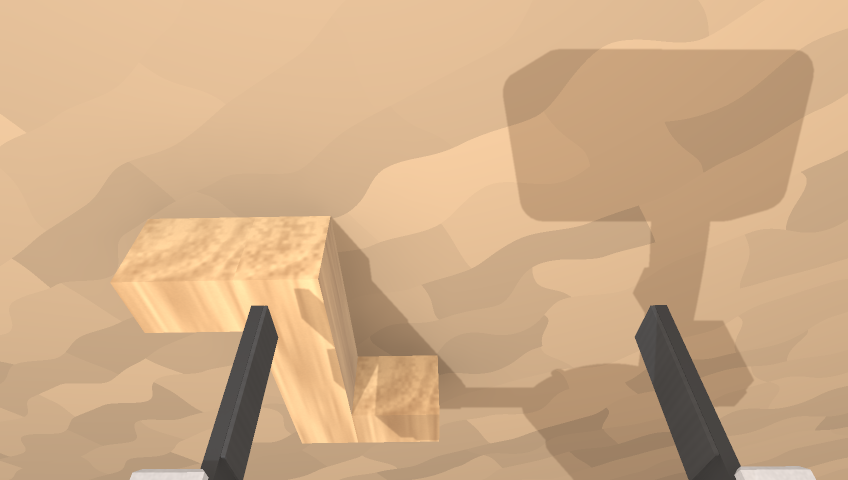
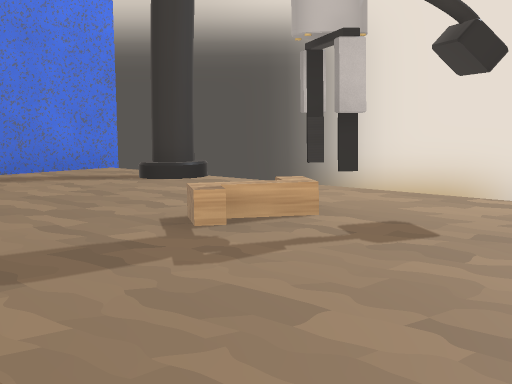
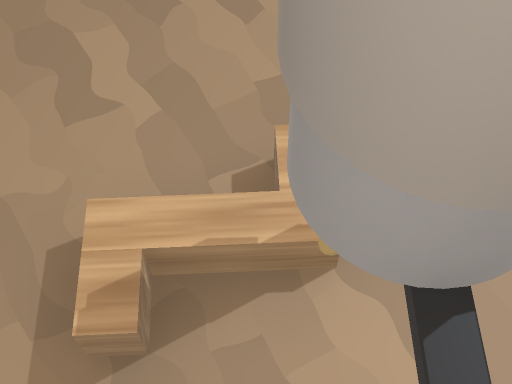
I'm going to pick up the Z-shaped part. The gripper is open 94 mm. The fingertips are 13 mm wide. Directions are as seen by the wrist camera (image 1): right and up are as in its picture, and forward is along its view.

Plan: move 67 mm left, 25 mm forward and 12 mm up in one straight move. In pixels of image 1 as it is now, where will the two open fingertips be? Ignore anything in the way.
[80, 268] and [387, 268]

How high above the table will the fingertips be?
14 mm

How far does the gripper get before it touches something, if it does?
About 40 mm

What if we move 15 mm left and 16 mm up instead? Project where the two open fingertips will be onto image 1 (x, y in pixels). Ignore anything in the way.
[215, 259] and [583, 259]
